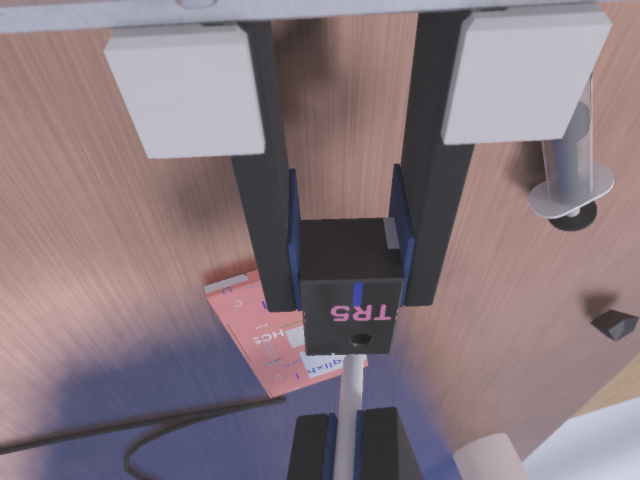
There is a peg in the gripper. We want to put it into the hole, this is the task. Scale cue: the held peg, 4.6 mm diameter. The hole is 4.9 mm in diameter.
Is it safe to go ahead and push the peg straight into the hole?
Not yet. Swing the peg's back end 6 degrees right and 11 degrees farther from the camera, pivoting on its leading end. Shift the peg 2.1 mm right and 0.9 mm closer to the camera. Then guide it straight in.
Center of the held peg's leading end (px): [353, 358]
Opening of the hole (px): [361, 340]
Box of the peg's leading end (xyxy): [346, 353, 360, 363]
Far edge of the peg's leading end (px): [353, 363]
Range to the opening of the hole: 11.2 cm
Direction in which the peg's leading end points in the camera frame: [0.11, -0.59, 0.80]
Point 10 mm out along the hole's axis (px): [365, 380]
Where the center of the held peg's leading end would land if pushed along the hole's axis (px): [352, 343]
